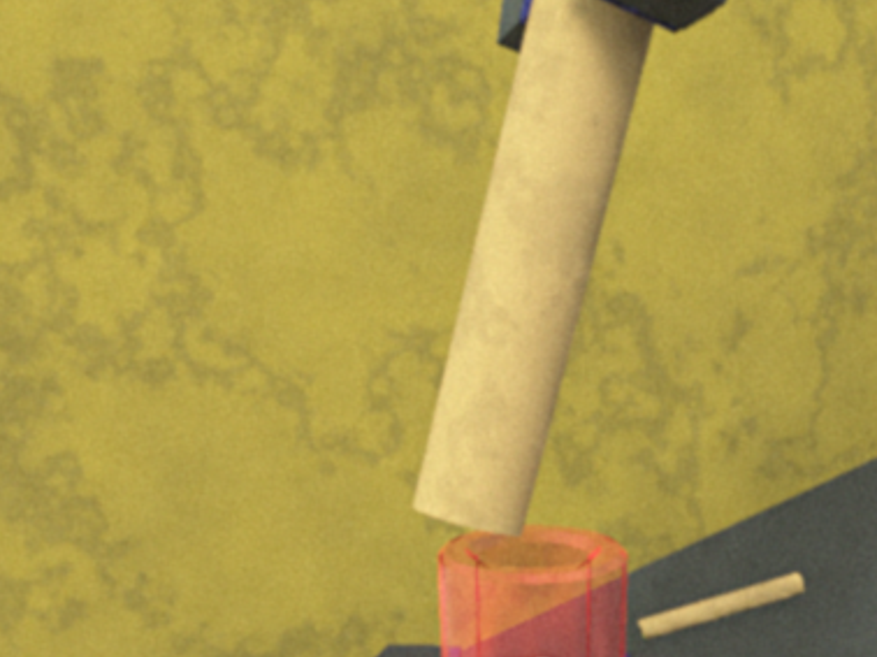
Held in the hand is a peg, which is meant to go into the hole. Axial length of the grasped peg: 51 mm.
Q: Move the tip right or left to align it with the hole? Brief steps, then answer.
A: Tip at x=467, y=520, hole at x=533, y=547
Gap along the axis ≈ 2.9 mm
Pushed straight in, it lands at x=469, y=572
Its miss has a component of 64.0 px left
Scale that way ≈ 17.59 px/mm
Offset = 64.0 / 17.59 = 3.6 mm
Final answer: Right
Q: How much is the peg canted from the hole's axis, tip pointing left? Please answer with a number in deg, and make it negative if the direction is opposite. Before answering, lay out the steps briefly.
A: Tip at x=467, y=520
20 mm back along its center line: x=565, y=130
If it were straight, that would be at x=455, y=99
The difference has a component of 109.9 px right
At about 20.82 px/mm, that's 109.9 / 20.82 = 5.3 mm
Its rear end leans asin(5.3 / 20) = 15° that way, so its tip points left
Final answer: 15
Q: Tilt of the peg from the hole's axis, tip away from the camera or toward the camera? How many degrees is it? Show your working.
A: If it were straight, the peg would be seen about 76° from end-on
It's seen about 84° from end-on
Its rear end leans 84 - 76 = 8° away from the camera, so its tip points toward the camera
Final answer: Toward, 8 degrees
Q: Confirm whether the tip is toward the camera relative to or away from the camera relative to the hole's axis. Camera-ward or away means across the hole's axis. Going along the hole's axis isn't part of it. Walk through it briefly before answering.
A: Tip at x=467, y=520, hole at x=533, y=547
Gap along the axis ≈ 2.9 mm
Pushed straight in, it lands at x=469, y=572
Its miss has a component of 23.8 px toward the camera
Scale that way ≈ 5.05 px/mm
Offset = 23.8 / 5.05 = 4.7 mm
Final answer: Toward
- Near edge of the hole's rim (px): x=535, y=564
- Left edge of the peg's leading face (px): x=413, y=505
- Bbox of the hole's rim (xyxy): [475, 532, 590, 564]
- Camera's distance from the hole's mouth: 6.0 cm
